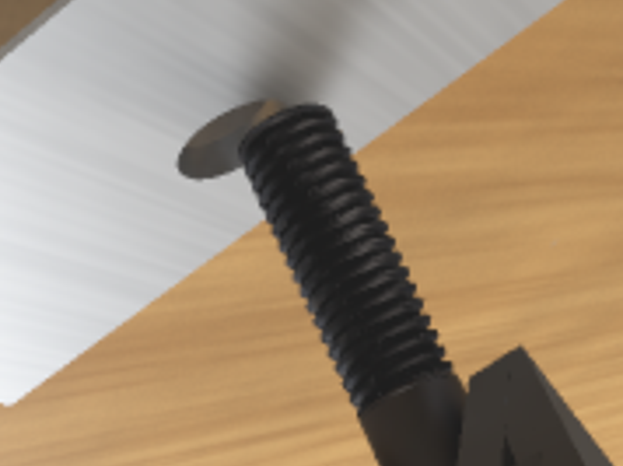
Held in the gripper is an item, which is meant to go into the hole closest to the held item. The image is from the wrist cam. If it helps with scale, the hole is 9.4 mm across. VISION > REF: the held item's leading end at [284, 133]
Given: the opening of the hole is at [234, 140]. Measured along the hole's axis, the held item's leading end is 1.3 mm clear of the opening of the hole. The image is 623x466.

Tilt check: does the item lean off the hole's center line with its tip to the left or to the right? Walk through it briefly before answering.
Tip at [284, 133]
20 mm back along its center line: [395, 371]
If it were straight, that would be at [410, 362]
The difference has a component of 17.5 px to the left
At about 14.18 px/mm, that's 17.5 / 14.18 = 1.2 mm
Its back end leans asin(1.2 / 20) = 3° that way, so its tip points to the right
Final answer: right

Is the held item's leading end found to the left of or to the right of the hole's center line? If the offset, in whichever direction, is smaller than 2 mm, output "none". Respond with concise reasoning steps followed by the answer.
Tip at [284, 133], hole at [234, 140]
Gap along the axis ≈ 1.3 mm
Pushed straight in, it lands at [276, 118]
Its miss has a component of 47.4 px to the right
Scale that way ≈ 13.63 px/mm
Offset = 47.4 / 13.63 = 3.5 mm
Final answer: right

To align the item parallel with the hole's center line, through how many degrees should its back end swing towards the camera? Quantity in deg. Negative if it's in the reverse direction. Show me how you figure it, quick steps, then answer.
If it were straight, the item would be seen about 65° from end-on
It's seen about 65° from end-on
Its back end leans 65 - 65 = 0°
Final answer: 0
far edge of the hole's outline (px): [248, 164]
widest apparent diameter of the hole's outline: 127 px
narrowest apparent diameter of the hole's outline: 56 px
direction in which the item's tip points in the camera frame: [-0.40, -0.89, 0.21]
